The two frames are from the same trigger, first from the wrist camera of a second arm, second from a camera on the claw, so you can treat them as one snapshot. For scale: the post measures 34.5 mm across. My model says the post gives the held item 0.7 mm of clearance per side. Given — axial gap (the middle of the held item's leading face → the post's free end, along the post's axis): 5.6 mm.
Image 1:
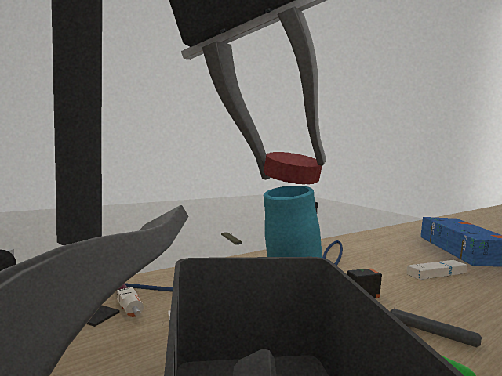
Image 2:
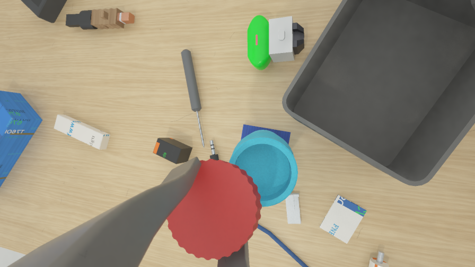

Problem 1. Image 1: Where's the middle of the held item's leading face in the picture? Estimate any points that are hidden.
[291, 175]
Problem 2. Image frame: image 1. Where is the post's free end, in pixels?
[288, 191]
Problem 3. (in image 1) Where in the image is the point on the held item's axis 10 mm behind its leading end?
[293, 162]
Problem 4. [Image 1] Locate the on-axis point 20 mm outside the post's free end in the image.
[285, 162]
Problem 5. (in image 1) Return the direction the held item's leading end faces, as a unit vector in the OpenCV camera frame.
[-0.14, 0.94, 0.30]
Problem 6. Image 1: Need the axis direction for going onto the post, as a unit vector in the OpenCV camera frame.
[0.12, 0.97, 0.23]
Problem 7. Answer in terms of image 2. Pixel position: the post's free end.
[262, 172]
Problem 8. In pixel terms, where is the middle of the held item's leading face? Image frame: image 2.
[218, 205]
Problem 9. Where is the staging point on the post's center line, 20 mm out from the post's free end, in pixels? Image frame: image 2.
[262, 181]
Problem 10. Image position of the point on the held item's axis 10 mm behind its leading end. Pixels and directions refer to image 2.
[211, 206]
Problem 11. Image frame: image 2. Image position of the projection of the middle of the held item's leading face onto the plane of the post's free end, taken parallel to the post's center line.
[220, 201]
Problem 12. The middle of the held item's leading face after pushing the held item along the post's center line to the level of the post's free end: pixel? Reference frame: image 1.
[292, 182]
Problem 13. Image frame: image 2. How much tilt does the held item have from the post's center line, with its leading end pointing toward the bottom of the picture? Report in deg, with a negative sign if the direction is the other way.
13
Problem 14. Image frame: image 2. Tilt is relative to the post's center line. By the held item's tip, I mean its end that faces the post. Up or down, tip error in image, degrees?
Down 13°
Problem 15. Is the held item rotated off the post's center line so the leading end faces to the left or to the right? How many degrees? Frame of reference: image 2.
right, 8°
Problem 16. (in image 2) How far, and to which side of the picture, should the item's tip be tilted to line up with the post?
8° to the left
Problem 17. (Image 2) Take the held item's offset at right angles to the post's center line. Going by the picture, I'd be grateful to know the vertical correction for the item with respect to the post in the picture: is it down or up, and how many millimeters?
Up, 15.1 mm
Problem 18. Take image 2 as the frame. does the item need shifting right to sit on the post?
yes
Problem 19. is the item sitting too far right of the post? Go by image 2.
no
